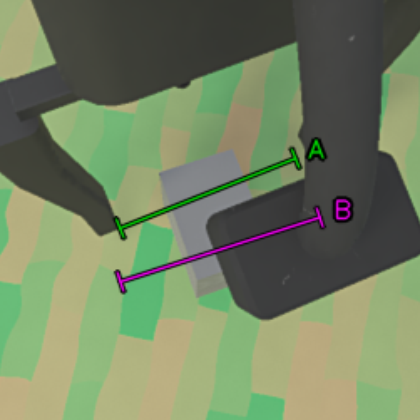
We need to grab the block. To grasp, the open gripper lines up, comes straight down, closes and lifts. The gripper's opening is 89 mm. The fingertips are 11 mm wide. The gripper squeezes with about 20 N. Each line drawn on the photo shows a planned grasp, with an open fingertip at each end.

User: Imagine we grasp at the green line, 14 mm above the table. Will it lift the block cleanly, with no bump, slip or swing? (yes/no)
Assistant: yes
